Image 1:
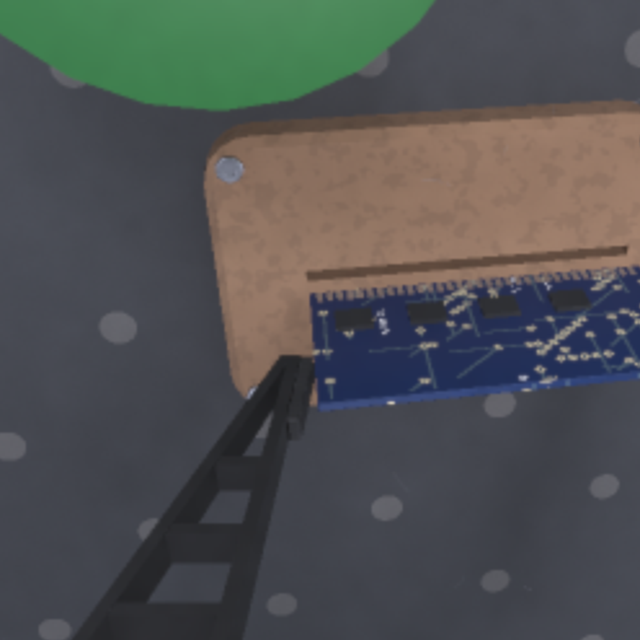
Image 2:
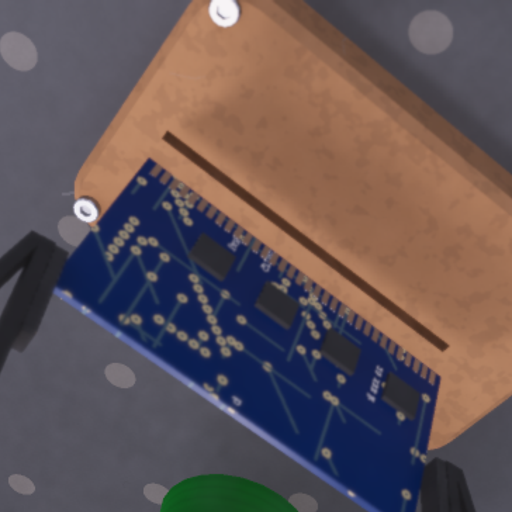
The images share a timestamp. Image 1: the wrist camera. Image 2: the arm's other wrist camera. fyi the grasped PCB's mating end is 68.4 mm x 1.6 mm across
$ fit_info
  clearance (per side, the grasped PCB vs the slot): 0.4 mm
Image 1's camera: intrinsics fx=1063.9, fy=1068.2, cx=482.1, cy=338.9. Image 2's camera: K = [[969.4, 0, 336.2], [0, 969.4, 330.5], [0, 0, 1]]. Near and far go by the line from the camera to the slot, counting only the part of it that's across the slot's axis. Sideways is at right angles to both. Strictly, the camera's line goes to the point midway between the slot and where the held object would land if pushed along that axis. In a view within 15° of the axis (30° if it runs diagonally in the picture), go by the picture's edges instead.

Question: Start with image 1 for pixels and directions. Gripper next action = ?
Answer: It's lined up and straight, so push it straight in.
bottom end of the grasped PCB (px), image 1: (478, 282)
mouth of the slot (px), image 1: (470, 263)
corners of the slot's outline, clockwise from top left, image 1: (309, 271), (625, 245), (624, 255), (310, 281)
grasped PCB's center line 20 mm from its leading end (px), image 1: (496, 329)
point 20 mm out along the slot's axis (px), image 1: (487, 307)
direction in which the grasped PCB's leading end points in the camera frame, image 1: [-0.17, -0.49, 0.85]
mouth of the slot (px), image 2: (311, 246)
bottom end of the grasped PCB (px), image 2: (299, 273)
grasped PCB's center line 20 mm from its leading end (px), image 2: (271, 337)
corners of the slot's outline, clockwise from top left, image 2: (170, 132), (447, 344), (440, 350), (164, 140)
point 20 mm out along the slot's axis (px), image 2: (286, 305)
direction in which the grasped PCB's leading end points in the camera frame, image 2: [0.20, -0.59, 0.78]
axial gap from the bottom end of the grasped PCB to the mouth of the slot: 10 mm
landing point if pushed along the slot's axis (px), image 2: (310, 247)
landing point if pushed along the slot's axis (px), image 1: (470, 262)
